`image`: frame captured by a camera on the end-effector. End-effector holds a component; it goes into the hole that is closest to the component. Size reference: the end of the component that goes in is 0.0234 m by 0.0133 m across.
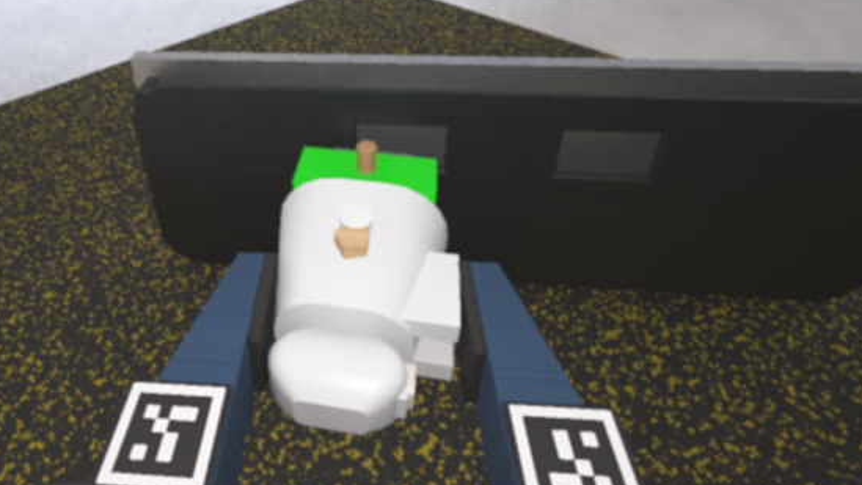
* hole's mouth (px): x=400, y=148

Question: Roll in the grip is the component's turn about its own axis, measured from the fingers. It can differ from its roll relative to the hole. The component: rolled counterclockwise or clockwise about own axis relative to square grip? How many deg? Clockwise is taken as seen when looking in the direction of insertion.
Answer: 0 degrees

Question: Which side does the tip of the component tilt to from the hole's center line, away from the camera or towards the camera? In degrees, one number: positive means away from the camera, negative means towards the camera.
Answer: -1

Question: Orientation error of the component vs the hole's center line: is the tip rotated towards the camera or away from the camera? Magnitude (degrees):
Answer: towards, 1 degree
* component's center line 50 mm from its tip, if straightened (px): x=363, y=322

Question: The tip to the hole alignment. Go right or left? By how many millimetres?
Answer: right, 7.4 mm

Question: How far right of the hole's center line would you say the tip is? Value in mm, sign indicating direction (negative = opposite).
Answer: -7.4
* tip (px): x=373, y=167
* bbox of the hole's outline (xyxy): [356, 125, 448, 171]
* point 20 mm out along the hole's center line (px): x=401, y=196

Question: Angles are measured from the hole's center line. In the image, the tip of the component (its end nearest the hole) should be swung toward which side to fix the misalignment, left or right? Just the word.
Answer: left

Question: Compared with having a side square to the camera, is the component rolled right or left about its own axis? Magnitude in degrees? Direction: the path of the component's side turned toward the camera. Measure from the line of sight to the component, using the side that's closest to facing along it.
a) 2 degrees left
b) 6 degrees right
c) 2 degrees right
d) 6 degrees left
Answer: d
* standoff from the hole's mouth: 4.5 mm

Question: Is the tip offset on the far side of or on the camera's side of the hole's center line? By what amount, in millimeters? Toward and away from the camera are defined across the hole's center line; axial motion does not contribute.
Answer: far side, 3.4 mm
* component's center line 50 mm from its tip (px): x=346, y=323
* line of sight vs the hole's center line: 36 degrees
